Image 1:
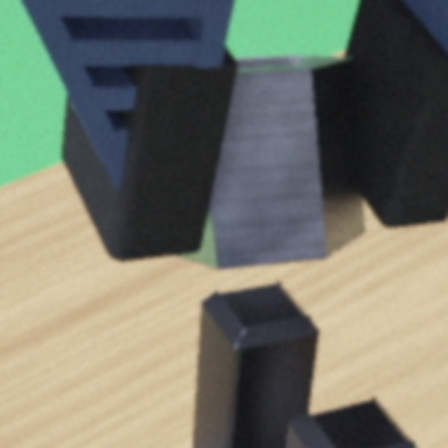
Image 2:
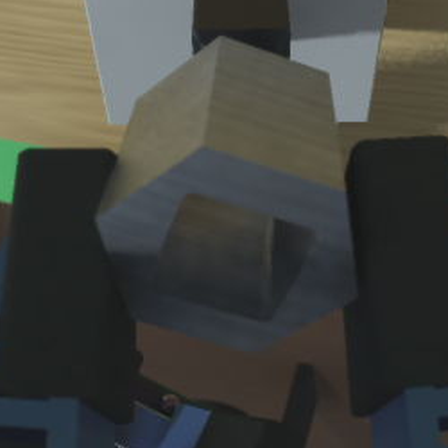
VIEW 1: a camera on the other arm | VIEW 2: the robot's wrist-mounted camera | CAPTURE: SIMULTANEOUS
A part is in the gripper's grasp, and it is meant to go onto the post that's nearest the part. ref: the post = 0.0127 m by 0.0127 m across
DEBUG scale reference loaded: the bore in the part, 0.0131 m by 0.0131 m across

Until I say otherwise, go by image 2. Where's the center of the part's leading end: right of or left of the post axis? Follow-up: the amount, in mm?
left, 0.1 mm
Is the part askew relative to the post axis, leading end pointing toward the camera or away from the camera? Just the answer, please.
away
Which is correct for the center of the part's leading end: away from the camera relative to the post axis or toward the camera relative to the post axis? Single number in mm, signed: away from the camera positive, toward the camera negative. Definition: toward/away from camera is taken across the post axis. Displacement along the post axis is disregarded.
0.0
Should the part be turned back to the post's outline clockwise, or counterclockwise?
counterclockwise
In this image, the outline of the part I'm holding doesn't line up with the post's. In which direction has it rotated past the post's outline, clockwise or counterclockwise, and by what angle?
Clockwise, 20.3°.
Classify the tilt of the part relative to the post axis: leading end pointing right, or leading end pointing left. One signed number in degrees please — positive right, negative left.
2.5
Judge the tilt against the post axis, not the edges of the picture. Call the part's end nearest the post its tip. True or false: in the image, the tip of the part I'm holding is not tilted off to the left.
True
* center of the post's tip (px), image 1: (261, 304)
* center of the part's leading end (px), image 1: (266, 243)
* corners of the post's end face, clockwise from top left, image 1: (210, 290), (280, 278), (313, 318), (241, 332)
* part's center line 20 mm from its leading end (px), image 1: (251, 92)
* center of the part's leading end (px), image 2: (241, 133)
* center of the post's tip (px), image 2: (241, 75)
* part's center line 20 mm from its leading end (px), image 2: (232, 237)
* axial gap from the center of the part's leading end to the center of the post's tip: 9.8 mm
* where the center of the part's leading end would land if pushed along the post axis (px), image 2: (240, 75)
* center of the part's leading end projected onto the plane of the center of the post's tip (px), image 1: (260, 304)
